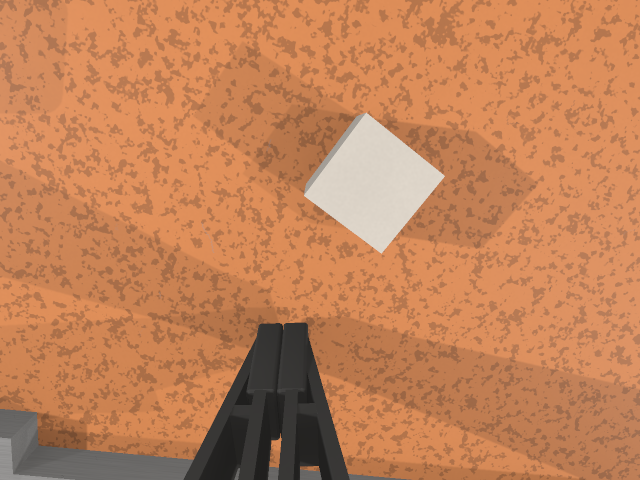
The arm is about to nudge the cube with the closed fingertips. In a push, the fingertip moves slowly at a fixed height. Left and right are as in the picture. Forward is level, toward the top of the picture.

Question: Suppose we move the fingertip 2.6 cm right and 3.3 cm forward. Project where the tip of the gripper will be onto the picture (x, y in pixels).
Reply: [384, 227]

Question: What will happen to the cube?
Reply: It slides, and turns counterclockwise by about 35° (seen from above).
